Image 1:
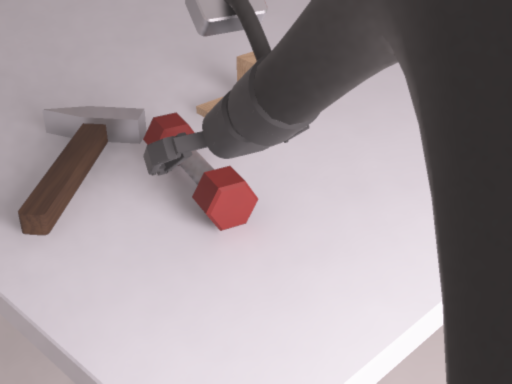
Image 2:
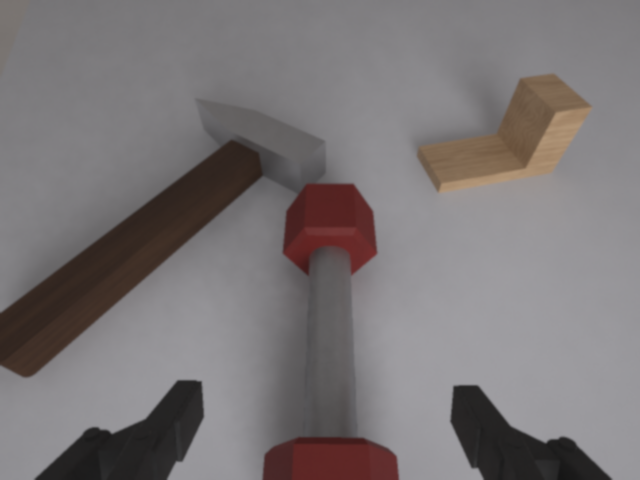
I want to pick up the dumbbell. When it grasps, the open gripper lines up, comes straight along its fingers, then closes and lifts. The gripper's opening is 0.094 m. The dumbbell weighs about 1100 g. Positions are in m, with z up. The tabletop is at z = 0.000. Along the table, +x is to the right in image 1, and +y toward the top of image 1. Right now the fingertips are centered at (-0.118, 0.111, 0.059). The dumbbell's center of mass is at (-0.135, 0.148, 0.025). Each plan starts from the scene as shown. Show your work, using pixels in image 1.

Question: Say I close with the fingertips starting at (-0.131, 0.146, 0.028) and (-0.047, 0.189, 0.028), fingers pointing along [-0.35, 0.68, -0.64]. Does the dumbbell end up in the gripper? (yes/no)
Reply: Open fingertips: (200, 164) and (279, 145)
Their height above the table: 0.028 m
Way in: a finger hits the dumbbell at (206, 167).
Answer: no

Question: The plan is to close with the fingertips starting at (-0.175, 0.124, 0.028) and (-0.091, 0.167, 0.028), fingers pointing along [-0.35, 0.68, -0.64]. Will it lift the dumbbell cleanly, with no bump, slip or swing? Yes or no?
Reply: Open fingertips: (156, 176) and (238, 155)
Their height above the table: 0.028 m
Way in: clear.
The fingers overlap it by 0.023 m from their tips.
Width at the pads: 0.023 m
Once gripped, the pads press on it head-on.
Weight: about 1100 g
Center of mass: (196, 167)
The pads can hold that.
Answer: Yes

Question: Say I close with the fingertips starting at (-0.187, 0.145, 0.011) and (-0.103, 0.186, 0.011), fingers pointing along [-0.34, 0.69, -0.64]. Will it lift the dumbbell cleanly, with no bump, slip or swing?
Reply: Open fingertips: (148, 180) and (228, 160)
Their height above the table: 0.011 m
Way in: clear.
The fingers overlap it by 0.049 m from their tips.
Width at the pads: 0.024 m
Once gripped, the pads press on it head-on.
Weight: about 1100 g
Center of mass: (196, 167)
The pads can hold that.
Answer: Yes

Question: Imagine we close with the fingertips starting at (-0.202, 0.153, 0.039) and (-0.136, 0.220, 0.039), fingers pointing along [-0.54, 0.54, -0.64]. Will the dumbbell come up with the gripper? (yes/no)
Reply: Open fingertips: (132, 152) and (200, 124)
Their height above the table: 0.039 m
Way in: clear.
The fingers overlap it by 0.010 m from their tips.
They meet a corner or a slope.
That's too steep for friction to hold.
Answer: no
